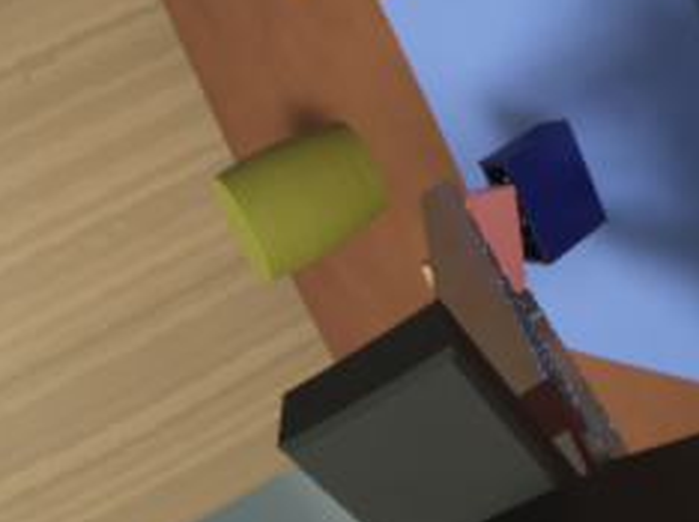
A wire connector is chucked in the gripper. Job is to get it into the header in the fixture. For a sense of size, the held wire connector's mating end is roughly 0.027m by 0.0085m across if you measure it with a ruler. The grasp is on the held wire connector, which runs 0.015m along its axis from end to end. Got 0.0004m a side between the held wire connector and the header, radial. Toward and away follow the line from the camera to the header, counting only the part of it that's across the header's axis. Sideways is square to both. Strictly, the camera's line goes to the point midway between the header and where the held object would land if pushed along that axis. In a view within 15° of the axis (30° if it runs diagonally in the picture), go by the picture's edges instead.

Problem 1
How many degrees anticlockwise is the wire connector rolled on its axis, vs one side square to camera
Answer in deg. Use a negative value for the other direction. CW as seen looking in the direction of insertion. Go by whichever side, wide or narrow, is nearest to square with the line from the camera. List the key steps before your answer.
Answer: Across its leading end, its midline runs from (503, 185) to (516, 287)
Square to the camera, that would run from (495, 186) to (525, 287)
So it's rolled about 14° clockwise
Answer: -14
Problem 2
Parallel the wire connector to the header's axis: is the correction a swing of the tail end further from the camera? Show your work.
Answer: Leading end at (510, 236)
10 mm back along its center line: (480, 246)
If it were straight, that would be at (481, 257)
The difference has a component of 3.5 px nearer to the camera
At about 1.76 px/mm, that's 3.5 / 1.76 = 2.0 mm
Its tail end leans asin(2.0 / 10) = 12° that way, so its leading end points further from the camera
Answer: yes
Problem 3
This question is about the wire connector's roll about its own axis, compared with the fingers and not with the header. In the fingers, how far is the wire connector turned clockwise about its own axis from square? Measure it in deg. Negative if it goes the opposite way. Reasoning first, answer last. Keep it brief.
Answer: Across its leading end, its midline runs from (503, 185) to (516, 287)
Square in the fingers, that would run from (502, 185) to (518, 287)
So it's rolled about 3° clockwise
Answer: 3
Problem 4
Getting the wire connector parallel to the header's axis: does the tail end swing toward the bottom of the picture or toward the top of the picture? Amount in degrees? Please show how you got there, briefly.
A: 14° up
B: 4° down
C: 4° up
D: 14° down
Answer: Leading end at (510, 236)
10 mm back along its center line: (480, 246)
If it were straight, that would be at (481, 257)
The difference has a component of 9.6 px toward the top of the picture
At about 3.97 px/mm, that's 9.6 / 3.97 = 2.4 mm
Its tail end leans asin(2.4 / 10) = 14° that way, so its leading end points toward the bottom of the picture
Answer: D
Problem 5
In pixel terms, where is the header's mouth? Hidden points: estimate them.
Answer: (514, 213)
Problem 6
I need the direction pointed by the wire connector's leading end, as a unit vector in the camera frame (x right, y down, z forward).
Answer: [0.89, -0.12, 0.44]
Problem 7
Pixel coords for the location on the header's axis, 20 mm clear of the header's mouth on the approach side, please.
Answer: (456, 252)
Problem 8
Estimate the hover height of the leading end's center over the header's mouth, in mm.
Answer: 5.4 mm
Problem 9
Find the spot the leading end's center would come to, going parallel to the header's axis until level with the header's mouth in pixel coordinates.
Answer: (525, 226)
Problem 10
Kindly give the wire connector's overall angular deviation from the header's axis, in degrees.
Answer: 18°
